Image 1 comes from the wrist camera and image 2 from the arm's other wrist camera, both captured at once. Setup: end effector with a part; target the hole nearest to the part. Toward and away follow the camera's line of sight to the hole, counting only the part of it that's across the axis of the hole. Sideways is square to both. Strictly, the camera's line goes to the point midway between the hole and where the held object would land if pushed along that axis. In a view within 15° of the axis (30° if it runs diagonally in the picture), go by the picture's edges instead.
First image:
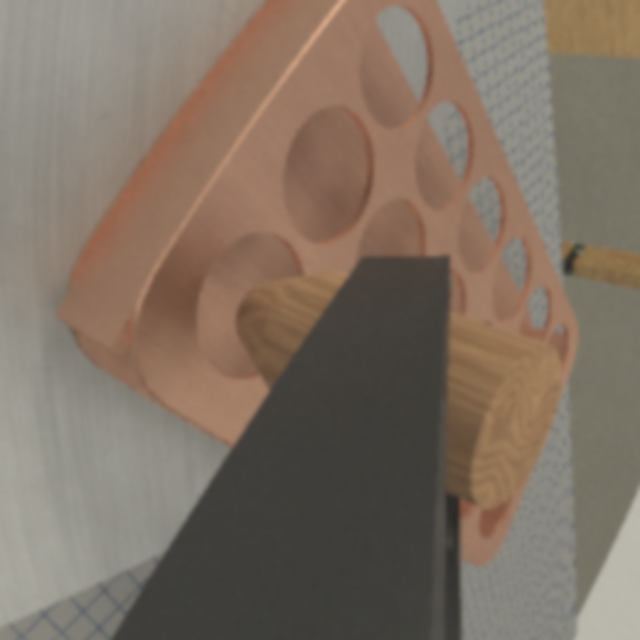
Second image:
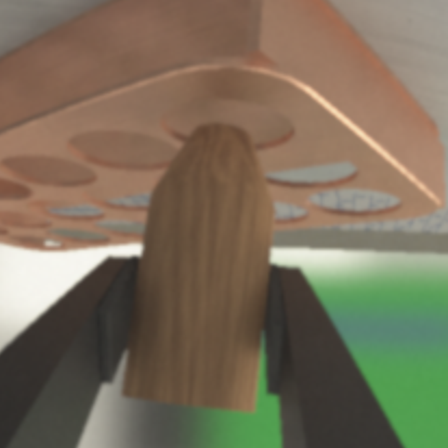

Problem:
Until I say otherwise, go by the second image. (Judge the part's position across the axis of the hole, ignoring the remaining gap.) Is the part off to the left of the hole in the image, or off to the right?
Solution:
It's off to the left.

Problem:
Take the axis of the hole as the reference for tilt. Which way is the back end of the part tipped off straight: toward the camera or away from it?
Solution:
The back end is tipped toward the camera.

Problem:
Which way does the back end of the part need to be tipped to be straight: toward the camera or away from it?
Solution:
The back end needs to be tipped away from the camera.

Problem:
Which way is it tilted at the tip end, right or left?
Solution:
right
